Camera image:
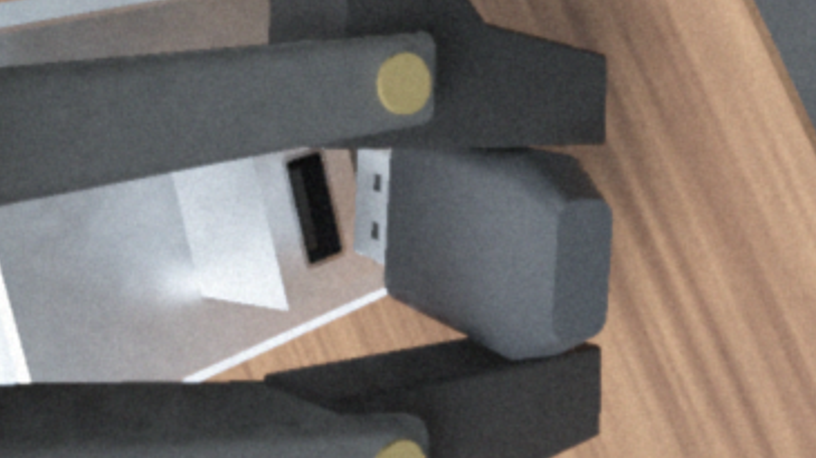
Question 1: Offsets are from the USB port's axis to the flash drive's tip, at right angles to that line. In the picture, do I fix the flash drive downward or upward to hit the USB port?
Fix it downward in the picture.
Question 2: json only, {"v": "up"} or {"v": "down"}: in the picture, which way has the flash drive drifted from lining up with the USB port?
{"v": "up"}
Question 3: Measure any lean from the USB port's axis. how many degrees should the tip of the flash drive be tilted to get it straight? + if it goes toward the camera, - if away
+11°
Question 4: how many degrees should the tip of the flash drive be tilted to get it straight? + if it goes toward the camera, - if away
+11°
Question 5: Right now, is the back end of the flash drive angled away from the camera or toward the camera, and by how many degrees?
Toward the camera, 11 degrees
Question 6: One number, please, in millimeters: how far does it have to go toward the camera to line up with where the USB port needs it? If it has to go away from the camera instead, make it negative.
+4 mm
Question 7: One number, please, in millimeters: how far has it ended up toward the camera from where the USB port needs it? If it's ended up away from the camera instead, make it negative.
-4 mm
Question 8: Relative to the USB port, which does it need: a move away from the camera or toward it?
toward
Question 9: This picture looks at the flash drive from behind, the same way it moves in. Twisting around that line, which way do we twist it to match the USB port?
Counterclockwise.
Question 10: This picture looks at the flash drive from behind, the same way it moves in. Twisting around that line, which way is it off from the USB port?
Clockwise.
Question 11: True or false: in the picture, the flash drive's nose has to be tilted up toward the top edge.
False
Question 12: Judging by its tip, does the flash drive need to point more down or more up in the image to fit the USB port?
down
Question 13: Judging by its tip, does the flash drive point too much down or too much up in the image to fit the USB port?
up
